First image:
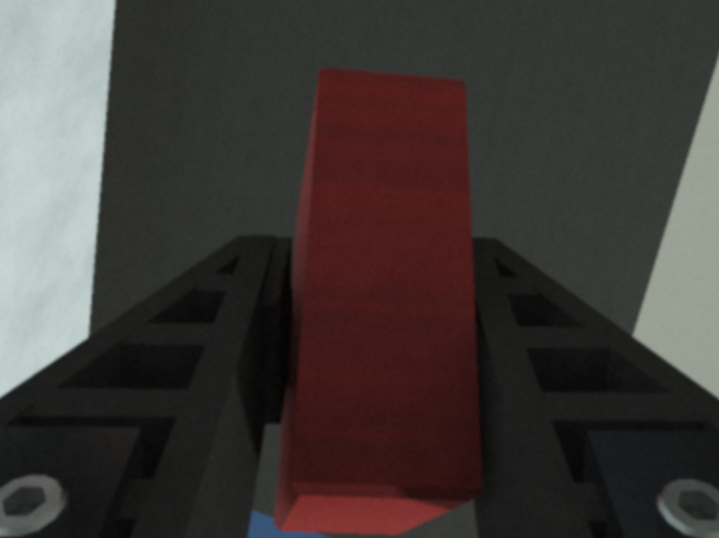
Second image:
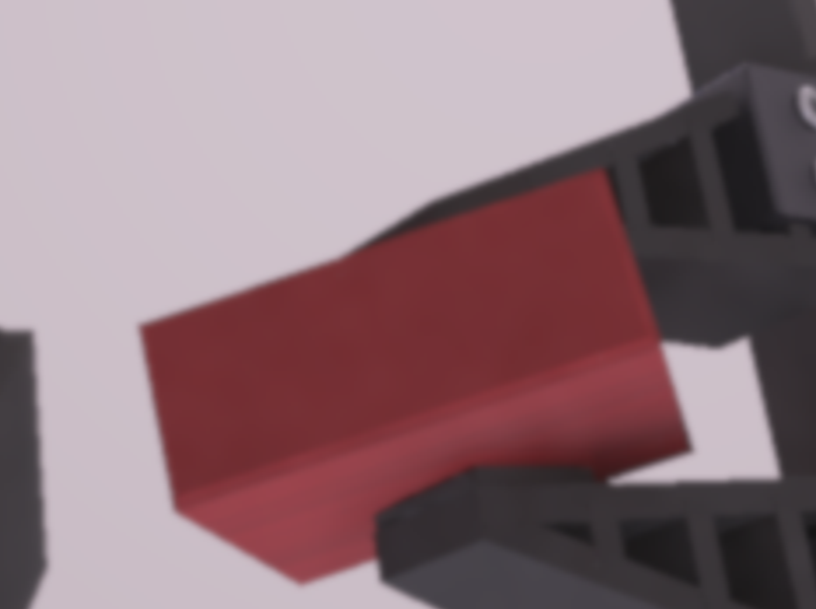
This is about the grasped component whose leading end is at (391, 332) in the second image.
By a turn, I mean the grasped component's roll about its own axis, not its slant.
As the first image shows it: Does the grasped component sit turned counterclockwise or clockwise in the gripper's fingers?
clockwise

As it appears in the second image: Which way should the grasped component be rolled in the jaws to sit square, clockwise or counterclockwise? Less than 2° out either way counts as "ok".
clockwise
